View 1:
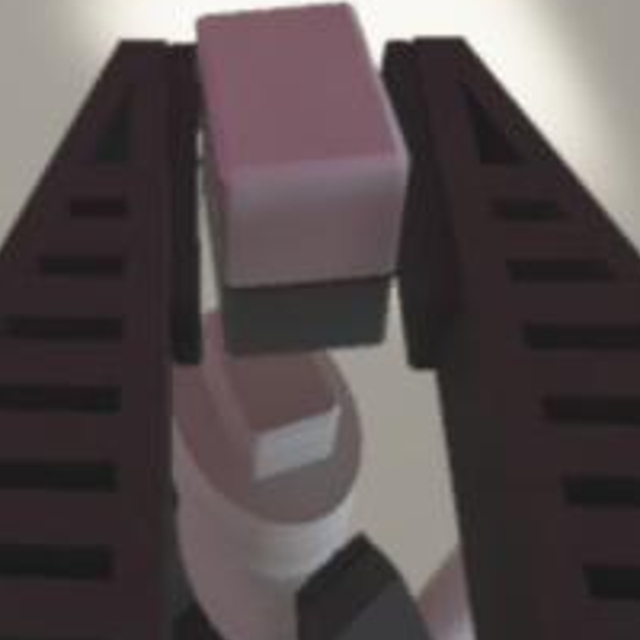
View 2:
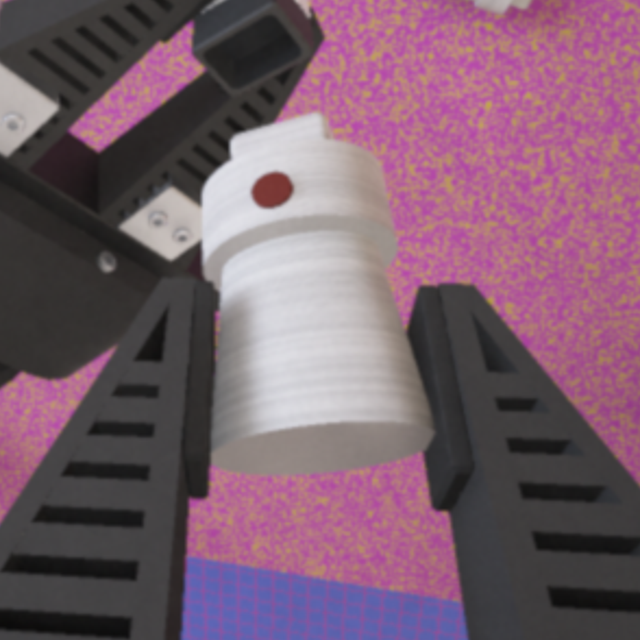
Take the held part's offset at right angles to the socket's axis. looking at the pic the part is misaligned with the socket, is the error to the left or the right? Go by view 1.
to the left

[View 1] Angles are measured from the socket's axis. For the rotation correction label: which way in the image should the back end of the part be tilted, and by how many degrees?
Right, 4°

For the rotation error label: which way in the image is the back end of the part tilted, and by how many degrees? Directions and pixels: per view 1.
Left, 4°

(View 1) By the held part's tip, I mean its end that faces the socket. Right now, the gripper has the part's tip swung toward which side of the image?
Right

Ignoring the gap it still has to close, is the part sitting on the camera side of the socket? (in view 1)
No

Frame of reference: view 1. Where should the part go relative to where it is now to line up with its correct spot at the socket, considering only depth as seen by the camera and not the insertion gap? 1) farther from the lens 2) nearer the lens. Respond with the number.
2

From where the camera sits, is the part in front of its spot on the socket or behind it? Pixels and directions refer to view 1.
behind
